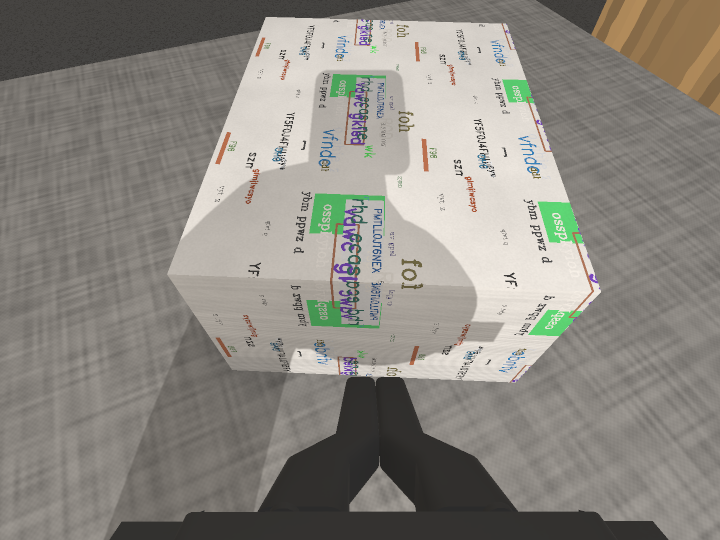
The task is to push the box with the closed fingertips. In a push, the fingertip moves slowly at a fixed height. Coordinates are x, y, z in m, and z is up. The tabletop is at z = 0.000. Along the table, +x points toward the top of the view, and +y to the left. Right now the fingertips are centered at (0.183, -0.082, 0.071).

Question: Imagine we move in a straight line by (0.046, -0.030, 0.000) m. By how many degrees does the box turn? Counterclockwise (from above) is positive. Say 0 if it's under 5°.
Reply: 7

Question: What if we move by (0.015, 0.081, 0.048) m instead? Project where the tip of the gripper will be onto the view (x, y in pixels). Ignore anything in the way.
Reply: (24, 258)

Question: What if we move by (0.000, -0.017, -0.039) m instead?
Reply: (416, 427)

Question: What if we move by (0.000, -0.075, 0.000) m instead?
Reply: (622, 395)

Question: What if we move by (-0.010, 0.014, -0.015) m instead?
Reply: (329, 439)

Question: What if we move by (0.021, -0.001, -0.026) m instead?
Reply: (373, 362)

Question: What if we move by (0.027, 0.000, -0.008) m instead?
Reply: (372, 326)

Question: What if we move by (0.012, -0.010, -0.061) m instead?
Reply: (390, 412)

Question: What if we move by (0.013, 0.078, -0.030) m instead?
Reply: (165, 384)
